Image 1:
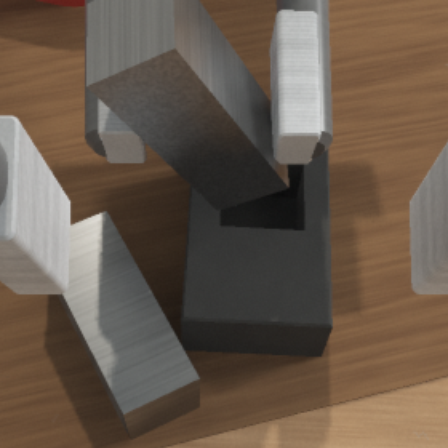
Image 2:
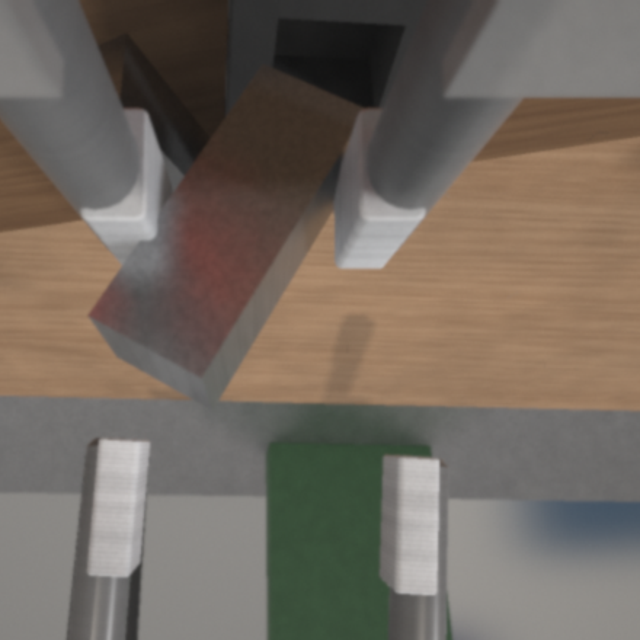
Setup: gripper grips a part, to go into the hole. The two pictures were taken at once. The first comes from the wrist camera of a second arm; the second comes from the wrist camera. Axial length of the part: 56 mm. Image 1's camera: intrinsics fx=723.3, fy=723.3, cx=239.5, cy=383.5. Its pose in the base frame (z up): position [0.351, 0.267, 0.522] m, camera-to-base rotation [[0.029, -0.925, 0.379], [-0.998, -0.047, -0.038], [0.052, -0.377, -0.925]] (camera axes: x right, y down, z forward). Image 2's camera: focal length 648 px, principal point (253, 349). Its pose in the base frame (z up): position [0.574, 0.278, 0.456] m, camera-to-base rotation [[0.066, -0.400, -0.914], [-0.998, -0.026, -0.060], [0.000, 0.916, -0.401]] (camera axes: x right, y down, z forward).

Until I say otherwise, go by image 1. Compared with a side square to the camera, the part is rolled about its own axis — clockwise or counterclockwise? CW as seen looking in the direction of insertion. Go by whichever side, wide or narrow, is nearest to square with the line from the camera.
Clockwise
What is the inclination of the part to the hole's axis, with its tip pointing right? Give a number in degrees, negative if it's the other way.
+29
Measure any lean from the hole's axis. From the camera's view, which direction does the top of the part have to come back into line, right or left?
Right
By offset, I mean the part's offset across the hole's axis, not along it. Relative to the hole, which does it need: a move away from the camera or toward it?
away
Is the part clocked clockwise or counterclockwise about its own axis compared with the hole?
Counterclockwise
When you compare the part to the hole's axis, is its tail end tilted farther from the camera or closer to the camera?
Closer
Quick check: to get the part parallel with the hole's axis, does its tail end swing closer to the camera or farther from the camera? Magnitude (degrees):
Farther, 10°
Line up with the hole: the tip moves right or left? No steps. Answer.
Right
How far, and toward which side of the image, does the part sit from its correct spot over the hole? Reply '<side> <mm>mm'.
left 4.4mm
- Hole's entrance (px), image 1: (262, 193)
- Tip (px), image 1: (250, 165)
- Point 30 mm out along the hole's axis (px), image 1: (272, 117)
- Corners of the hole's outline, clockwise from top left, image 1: (222, 157), (304, 161), (304, 230), (219, 225)
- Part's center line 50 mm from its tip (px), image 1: (145, 43)
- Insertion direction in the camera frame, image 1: [-0.05, 0.38, 0.92]
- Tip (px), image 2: (310, 124)
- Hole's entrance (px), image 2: (331, 72)
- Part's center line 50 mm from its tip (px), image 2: (173, 338)
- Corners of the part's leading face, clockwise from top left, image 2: (262, 63), (367, 109), (352, 178), (263, 137)
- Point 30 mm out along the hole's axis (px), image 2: (339, 196)
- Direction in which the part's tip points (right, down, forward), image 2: [0.50, -0.83, 0.27]
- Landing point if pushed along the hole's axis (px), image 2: (308, 75)
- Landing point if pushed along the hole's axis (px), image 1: (247, 195)
